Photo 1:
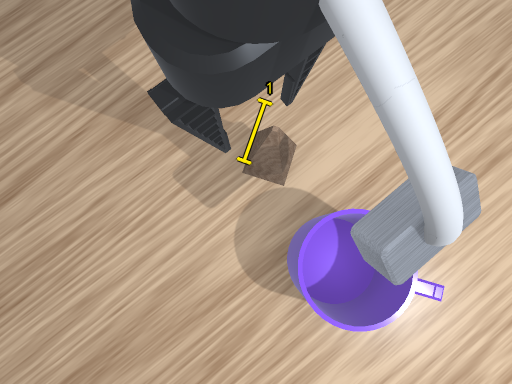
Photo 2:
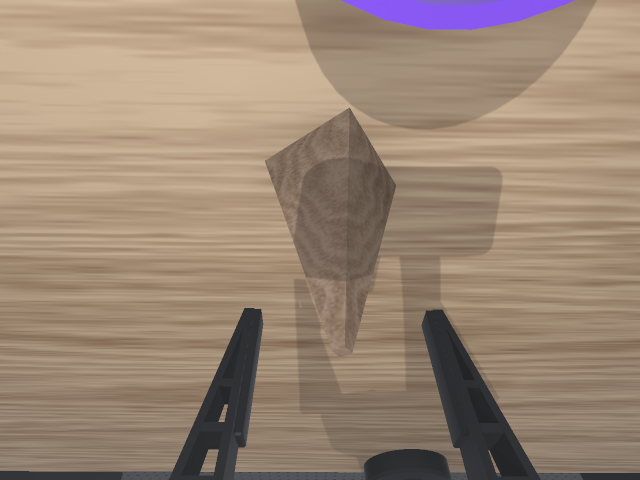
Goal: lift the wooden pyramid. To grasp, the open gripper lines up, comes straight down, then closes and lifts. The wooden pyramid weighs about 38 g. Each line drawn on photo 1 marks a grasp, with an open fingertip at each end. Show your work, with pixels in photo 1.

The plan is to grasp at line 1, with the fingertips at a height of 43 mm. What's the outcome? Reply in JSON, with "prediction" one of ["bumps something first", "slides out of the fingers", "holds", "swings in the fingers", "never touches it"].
Open fingertips: [244, 160] and [265, 101]
Way in: clear.
Between the pads: nothing. They close 2 mm to the side of it.
Answer: {"prediction": "never touches it"}
